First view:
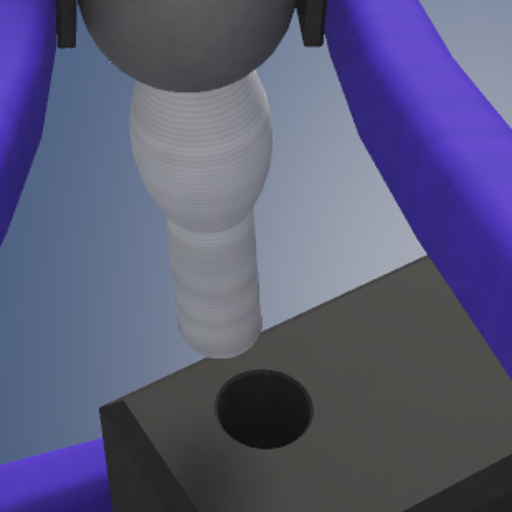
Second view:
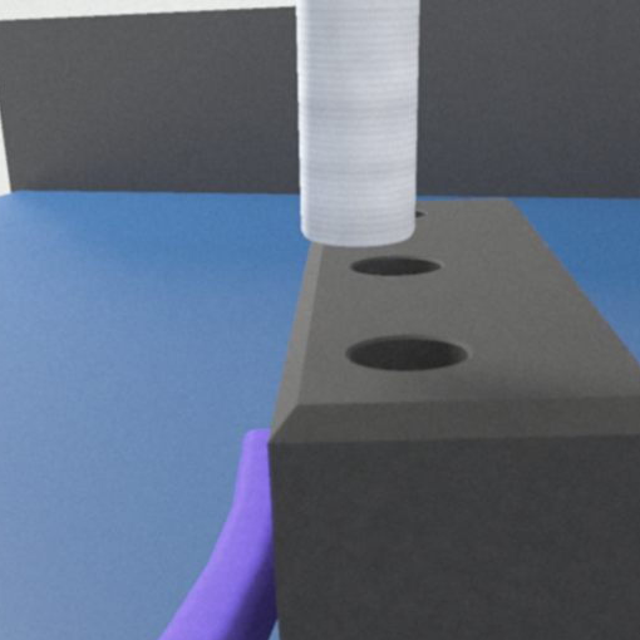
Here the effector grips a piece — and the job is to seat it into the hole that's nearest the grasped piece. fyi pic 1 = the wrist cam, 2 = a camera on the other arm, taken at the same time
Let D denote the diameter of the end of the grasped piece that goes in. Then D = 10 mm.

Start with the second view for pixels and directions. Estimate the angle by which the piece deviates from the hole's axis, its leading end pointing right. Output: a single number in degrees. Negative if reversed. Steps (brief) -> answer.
Leading end at (358, 233)
10 mm back along its center line: (357, 116)
If it were straight, that would be at (354, 116)
The difference has a component of 3.2 px right
At about 11.78 px/mm, that's 3.2 / 11.78 = 0.3 mm
Its rear end leans asin(0.3 / 10) = 2° that way, so its leading end points left
Final answer: -2

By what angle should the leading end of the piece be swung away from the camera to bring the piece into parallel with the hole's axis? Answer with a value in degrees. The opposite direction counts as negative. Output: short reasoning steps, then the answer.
If it were straight, the piece would be seen about 79° from end-on
It's seen about 77° from end-on
Its rear end leans 79 - 77 = 2° closer to the camera, so its leading end points farther from the camera
Final answer: -2

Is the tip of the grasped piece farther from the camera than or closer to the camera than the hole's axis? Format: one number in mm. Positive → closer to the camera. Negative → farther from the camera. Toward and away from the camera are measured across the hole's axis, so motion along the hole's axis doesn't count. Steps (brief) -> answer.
The second view: leading end at (358, 233), hole at (408, 351)
The first view: leading end at (220, 326), hole at (263, 408)
Let g be the gap along the axis, d the offset away from the second view's camera, and s the offset to the right in the second view
s ≈ -4.4 mm
In the second view it looks 10.5 mm out along the axis: 0.96 g + 0.29 d + 0.01 s = 10.5
In the first view it looks -4.8 mm across the axis (right is positive): 0.87 d + 0.5 s = -4.8
Solving: g = 11.9 mm, d = -3.0 mm
Final answer: 3.0
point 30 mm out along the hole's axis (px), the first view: (256, 229)
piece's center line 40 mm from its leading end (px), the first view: (195, 75)
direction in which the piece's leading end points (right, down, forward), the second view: [0.01, 0.91, 0.41]
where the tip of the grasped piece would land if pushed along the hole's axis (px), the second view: (361, 362)
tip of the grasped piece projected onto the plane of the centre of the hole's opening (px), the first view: (224, 392)

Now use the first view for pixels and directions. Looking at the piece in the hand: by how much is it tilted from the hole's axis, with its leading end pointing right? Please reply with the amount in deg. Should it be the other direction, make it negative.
1
